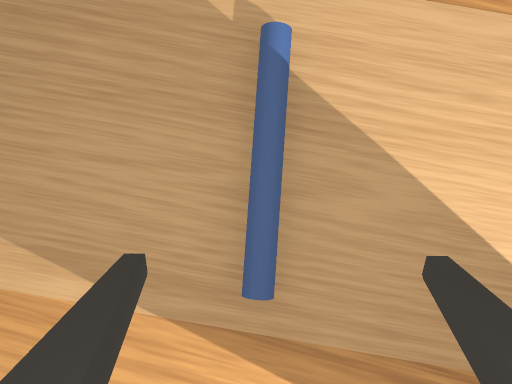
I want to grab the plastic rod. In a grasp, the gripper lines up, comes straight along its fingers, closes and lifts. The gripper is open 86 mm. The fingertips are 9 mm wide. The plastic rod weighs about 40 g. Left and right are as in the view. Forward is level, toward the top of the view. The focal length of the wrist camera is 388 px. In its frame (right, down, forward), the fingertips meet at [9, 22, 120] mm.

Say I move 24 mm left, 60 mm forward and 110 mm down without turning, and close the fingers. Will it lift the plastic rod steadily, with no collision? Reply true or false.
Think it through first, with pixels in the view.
Open fingertips: [158, 139] and [301, 141]
Their height above the table: 7 mm
Way in: clear.
The fingers overlap it by 16 mm from their tips.
Width at the pads: 19 mm
Once gripped, the pads press on it about 5° from head-on.
Weight: about 40 g
Center of mass: [267, 160]
The pads can hold that.
Answer: true

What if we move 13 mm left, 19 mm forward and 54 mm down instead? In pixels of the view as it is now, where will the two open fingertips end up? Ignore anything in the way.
[152, 204] and [342, 206]

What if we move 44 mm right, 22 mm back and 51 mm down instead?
[277, 299] and [474, 301]

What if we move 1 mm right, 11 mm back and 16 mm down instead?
[160, 289] and [407, 291]

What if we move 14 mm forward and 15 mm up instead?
[131, 216] and [447, 219]

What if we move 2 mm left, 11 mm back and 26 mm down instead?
[161, 284] and [389, 286]

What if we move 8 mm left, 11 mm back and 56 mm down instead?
[163, 271] and [353, 272]
